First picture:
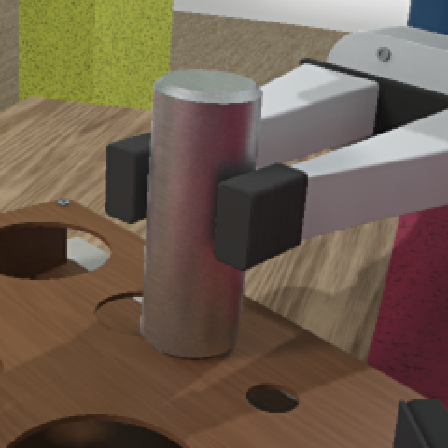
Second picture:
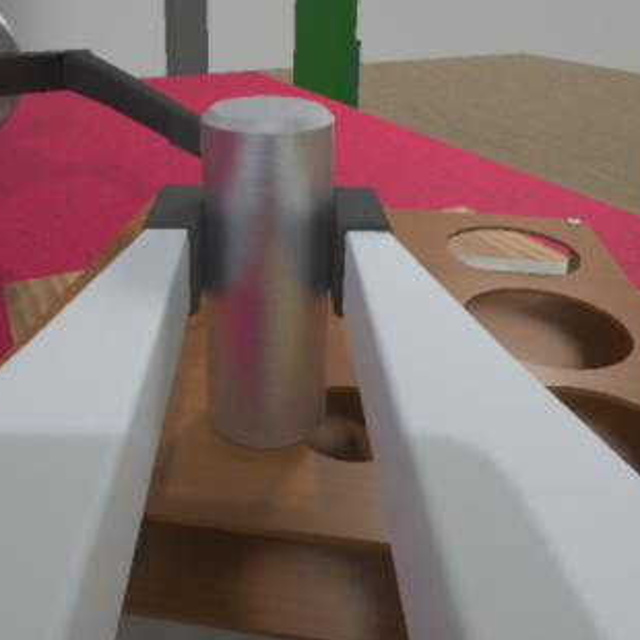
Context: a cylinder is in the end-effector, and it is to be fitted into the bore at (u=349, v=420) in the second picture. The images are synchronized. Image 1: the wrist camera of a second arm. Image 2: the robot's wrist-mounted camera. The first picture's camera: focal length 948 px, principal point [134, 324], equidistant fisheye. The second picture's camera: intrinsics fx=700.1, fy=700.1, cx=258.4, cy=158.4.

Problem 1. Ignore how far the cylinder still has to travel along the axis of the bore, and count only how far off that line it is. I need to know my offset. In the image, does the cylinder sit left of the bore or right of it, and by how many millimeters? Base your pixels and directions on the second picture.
Left of it, 18.0 mm
